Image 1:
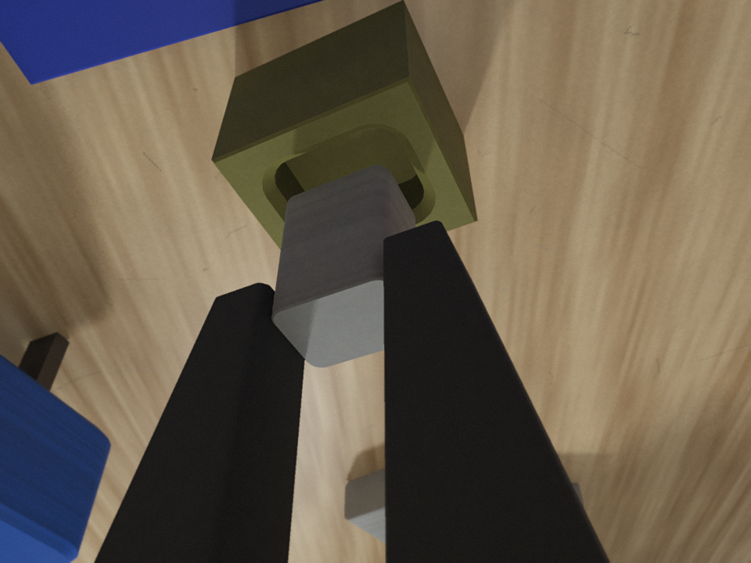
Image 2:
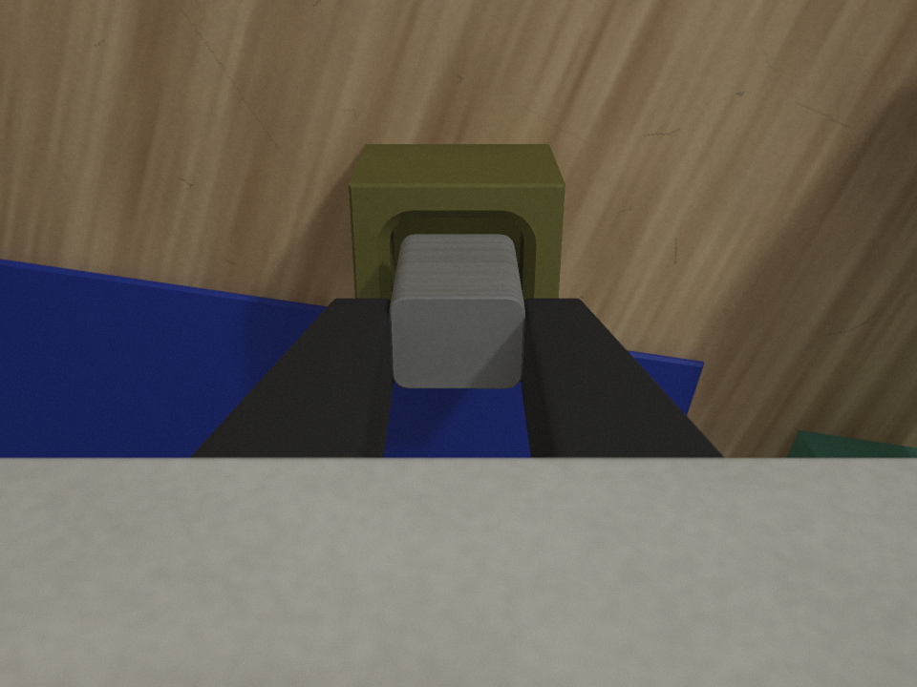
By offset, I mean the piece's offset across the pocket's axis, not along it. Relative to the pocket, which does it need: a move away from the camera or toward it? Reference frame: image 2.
away

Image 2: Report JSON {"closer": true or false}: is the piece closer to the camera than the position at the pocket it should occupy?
{"closer": true}
